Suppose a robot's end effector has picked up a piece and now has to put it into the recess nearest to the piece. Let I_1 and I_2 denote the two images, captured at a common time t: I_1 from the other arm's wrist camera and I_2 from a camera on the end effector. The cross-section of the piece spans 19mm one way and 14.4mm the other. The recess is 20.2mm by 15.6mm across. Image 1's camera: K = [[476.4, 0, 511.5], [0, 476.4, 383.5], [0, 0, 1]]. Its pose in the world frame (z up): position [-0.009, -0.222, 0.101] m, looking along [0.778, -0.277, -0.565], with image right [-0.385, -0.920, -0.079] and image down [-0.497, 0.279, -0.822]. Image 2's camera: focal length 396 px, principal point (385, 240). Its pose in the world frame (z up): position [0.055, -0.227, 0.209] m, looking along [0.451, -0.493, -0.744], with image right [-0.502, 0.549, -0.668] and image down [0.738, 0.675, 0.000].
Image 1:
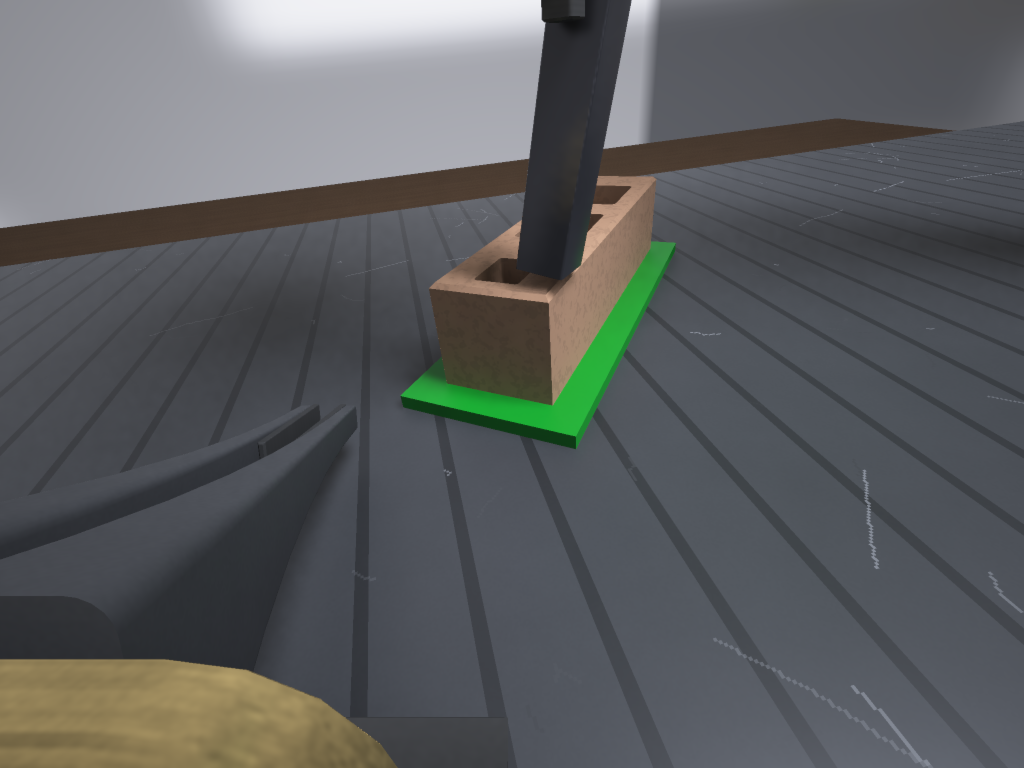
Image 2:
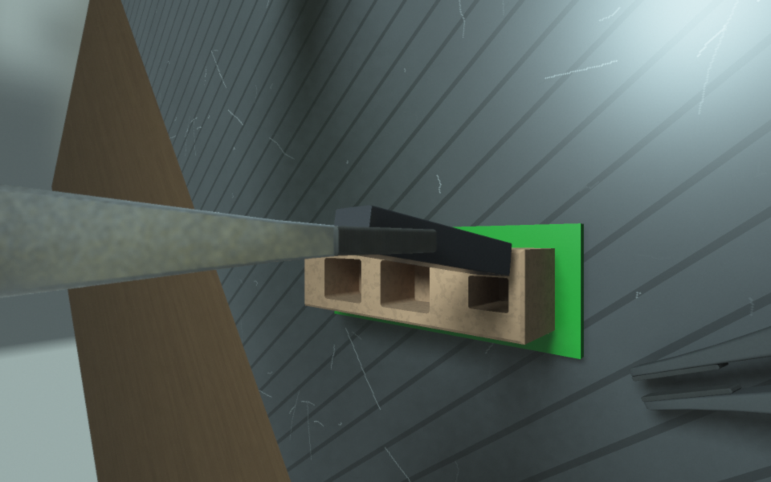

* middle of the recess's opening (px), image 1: (508, 270)
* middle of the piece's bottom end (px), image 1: (549, 266)
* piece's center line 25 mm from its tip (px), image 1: (563, 178)
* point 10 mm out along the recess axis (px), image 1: (505, 239)
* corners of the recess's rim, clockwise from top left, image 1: (472, 279), (500, 257), (542, 261), (517, 284)
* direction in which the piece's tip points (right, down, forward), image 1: [-0.11, 0.85, 0.52]
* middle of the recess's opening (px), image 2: (487, 293)
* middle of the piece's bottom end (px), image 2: (491, 259)
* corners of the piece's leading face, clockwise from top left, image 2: (475, 243), (512, 242), (509, 276), (472, 274)
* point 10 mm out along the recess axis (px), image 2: (476, 296)
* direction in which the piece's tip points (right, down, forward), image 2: [0.75, 0.15, 0.64]
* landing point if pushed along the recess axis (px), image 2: (495, 258)
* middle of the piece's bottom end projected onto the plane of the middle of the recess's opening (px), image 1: (550, 279)

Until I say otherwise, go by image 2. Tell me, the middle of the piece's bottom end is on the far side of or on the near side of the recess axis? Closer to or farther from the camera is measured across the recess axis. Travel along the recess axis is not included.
near side

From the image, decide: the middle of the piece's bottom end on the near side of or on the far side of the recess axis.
near side

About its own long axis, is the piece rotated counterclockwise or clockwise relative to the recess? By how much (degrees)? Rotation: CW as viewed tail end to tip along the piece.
0.0°

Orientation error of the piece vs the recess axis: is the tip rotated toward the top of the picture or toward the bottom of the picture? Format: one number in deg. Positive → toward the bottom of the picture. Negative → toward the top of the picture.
9.9

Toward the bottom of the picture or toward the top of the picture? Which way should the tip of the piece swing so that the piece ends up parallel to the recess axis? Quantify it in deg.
9.9° up

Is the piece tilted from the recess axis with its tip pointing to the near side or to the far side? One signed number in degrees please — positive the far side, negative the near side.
-5.6

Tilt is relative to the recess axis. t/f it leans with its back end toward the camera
false

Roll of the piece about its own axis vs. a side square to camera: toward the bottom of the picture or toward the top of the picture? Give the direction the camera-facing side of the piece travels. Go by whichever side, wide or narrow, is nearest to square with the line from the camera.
up

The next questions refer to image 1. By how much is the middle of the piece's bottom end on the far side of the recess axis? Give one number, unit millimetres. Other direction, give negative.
-10
